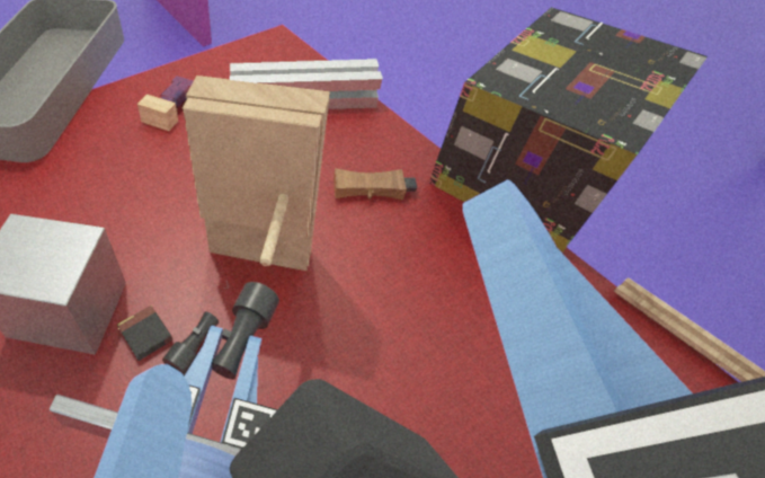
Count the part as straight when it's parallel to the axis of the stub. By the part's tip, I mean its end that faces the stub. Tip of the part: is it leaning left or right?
Right.
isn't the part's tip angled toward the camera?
yes
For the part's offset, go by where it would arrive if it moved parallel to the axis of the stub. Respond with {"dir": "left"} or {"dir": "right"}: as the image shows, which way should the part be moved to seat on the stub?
{"dir": "left"}
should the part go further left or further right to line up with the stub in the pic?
further left
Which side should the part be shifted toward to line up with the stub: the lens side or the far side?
the far side
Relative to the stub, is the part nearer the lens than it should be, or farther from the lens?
Nearer
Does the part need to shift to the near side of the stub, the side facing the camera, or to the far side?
far
